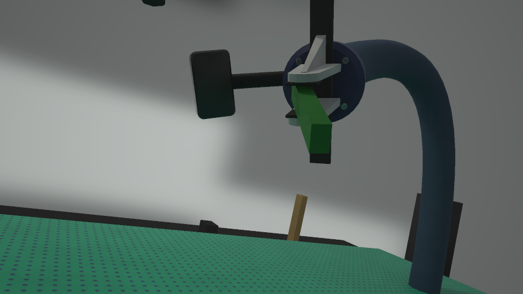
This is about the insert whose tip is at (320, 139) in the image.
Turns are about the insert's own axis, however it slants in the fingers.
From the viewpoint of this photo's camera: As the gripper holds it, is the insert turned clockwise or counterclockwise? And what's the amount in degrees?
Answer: 3° clockwise

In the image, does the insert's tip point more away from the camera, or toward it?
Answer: Toward

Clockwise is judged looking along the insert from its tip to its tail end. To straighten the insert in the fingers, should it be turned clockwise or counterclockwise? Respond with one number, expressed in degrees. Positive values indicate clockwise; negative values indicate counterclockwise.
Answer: -3
